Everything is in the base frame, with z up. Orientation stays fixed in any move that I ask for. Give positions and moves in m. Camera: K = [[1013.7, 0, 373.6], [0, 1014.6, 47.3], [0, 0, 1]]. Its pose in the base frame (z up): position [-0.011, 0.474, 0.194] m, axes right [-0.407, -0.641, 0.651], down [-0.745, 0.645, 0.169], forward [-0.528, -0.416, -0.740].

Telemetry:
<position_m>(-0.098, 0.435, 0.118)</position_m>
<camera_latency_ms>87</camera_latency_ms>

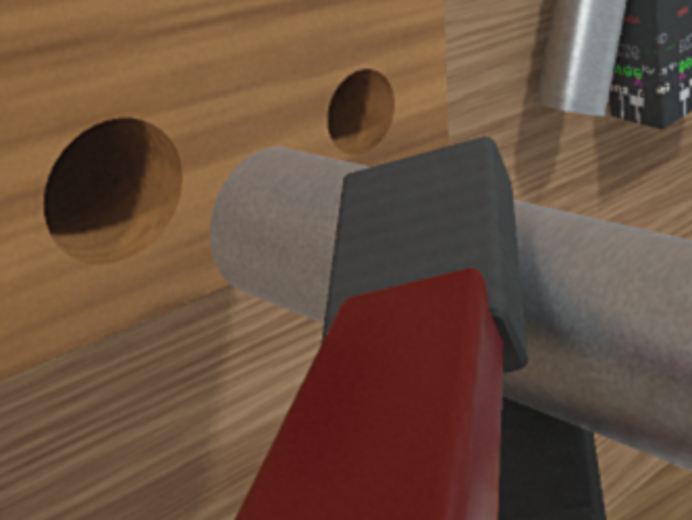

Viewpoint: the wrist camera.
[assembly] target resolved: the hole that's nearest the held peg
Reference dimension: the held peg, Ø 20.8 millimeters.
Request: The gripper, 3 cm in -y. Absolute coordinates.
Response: (-0.098, 0.405, 0.118)
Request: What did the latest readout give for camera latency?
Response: 87 ms
